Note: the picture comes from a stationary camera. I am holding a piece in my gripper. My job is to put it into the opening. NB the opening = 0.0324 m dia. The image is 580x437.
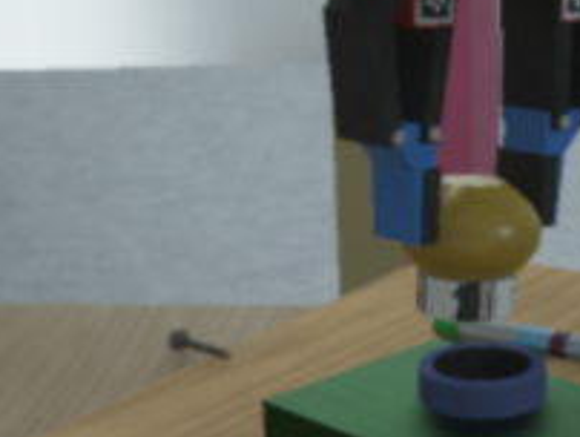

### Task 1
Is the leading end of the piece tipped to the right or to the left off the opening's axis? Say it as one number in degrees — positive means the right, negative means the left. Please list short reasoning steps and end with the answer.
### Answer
Leading end at x=464, y=311
30 mm back along its center line: x=469, y=221
If it were straight, that would be at x=463, y=223
The difference has a component of 6.0 px to the right
At about 3.08 px/mm, that's 6.0 / 3.08 = 1.9 mm
Its top leans asin(1.9 / 30) = 4° that way, so its leading end points to the left
So: -4

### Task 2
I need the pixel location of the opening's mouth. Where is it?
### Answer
x=482, y=363

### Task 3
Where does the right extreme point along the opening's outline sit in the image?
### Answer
x=531, y=362

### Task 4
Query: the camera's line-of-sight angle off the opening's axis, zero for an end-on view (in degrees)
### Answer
69 degrees

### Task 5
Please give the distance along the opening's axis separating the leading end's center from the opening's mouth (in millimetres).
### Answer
16.7 mm

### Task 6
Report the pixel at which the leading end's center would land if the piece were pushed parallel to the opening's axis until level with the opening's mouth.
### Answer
x=464, y=358
